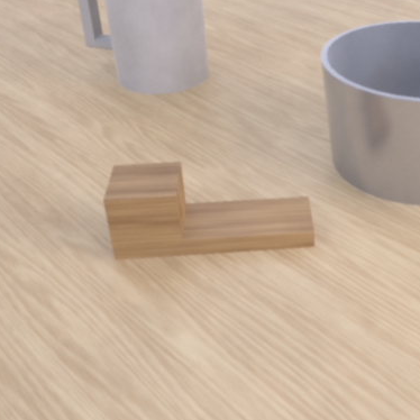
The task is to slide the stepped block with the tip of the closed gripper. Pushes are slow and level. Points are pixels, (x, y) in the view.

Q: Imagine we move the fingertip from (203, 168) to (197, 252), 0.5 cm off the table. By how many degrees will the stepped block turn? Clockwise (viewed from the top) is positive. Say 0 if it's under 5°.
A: 56
